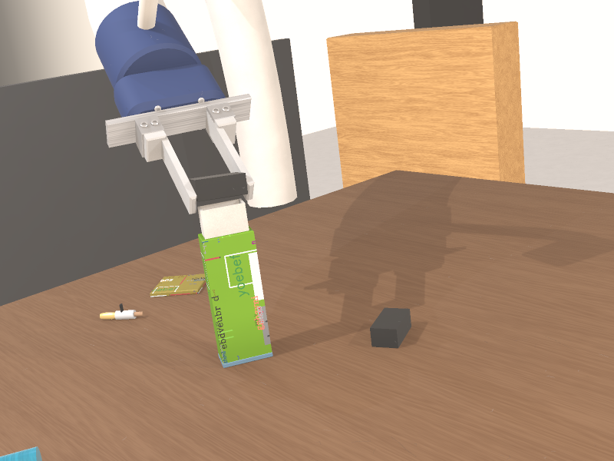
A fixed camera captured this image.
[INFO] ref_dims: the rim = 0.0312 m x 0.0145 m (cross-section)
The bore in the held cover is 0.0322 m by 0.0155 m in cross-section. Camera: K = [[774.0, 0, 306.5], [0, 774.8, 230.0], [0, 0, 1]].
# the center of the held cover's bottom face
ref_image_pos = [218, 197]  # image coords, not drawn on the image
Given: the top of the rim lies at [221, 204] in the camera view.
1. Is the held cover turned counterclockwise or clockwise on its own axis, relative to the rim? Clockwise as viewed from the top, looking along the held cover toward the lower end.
counterclockwise
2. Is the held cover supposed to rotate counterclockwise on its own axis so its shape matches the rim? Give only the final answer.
no
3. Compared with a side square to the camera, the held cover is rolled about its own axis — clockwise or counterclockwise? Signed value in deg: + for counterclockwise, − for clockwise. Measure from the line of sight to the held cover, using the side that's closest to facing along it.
+17
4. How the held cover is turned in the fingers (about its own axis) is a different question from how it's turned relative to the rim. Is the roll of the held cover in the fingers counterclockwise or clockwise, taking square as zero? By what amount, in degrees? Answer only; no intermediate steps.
0°
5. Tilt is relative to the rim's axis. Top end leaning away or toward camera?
away
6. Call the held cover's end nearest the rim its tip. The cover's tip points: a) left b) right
a
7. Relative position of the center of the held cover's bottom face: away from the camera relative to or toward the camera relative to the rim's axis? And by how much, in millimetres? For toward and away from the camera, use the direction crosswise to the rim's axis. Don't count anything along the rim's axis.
Can't tell exactly from this view: somewhere between 5.0 mm away and 18.0 mm away. A closer look or another angle would help.
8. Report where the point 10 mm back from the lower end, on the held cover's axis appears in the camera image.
[217, 183]
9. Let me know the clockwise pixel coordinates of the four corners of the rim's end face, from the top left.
[197, 206], [240, 198], [244, 202], [200, 211]
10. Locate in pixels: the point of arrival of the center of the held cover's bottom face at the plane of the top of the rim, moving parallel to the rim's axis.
[219, 202]
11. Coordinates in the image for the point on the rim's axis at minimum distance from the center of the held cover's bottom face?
[220, 199]
